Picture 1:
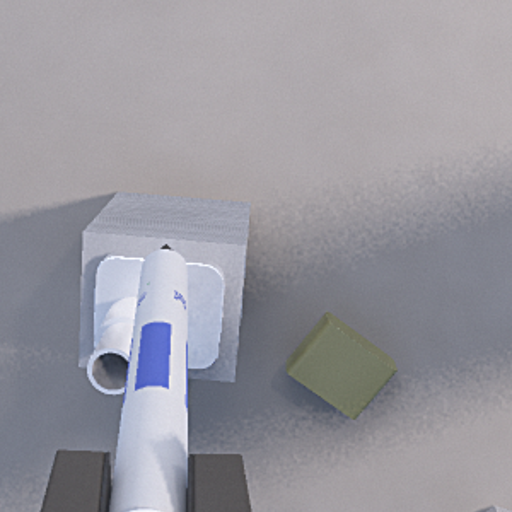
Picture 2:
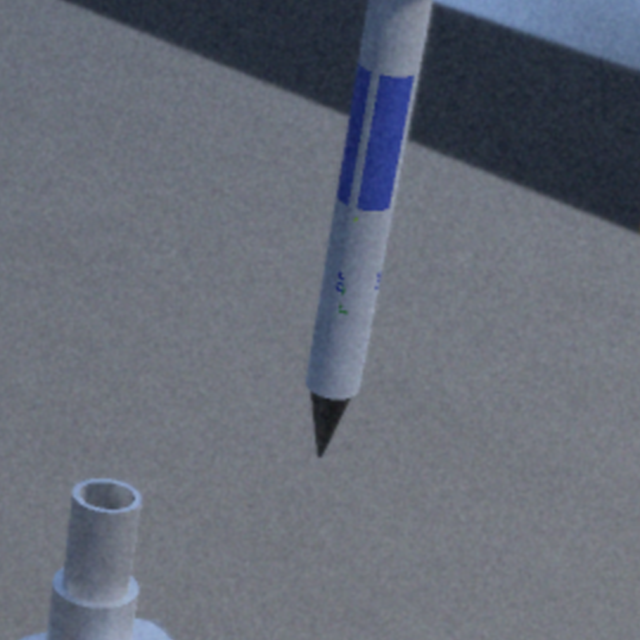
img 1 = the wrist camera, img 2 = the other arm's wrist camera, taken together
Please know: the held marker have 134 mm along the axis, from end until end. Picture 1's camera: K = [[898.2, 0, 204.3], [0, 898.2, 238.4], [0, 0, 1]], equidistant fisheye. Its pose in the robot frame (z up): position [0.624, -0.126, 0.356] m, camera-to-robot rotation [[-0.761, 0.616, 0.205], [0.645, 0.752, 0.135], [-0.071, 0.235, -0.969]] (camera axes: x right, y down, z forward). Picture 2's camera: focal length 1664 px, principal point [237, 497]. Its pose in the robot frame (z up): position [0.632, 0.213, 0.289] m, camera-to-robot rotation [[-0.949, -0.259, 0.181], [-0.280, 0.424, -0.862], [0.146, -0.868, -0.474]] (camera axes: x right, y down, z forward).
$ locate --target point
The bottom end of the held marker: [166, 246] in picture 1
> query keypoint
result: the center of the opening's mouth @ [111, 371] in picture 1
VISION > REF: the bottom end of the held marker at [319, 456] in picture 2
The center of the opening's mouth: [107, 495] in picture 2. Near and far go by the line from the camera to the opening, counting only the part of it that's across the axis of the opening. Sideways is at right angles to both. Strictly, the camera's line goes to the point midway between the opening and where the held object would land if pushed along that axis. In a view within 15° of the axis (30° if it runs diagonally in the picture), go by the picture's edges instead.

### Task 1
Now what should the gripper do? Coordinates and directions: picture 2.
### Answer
Tilt the held marker's rear end 7° away from the camera, pivoting on its leading end. Shift the held marker 42.9 mm left and 10.1 mm towards the camera. Then slide it straight in.
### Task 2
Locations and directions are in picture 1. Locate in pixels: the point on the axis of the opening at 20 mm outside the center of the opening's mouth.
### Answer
[99, 399]
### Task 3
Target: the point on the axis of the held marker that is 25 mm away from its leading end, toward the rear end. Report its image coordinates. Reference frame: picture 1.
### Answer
[163, 281]
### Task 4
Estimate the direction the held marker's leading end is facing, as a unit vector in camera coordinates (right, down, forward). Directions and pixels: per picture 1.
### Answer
[-0.02, -0.32, 0.95]
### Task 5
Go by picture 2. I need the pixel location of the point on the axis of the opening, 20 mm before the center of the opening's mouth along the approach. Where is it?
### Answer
[117, 410]
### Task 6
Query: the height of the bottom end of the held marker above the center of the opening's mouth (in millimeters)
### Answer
11.9
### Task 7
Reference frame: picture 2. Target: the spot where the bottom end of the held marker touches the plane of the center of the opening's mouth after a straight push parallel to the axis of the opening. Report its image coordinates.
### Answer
[310, 504]
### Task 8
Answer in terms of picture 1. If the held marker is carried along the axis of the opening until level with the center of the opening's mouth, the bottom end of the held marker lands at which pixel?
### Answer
[171, 235]
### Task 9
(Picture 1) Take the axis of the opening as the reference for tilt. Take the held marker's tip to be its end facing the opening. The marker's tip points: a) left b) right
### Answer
a
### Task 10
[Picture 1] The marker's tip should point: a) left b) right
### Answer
b
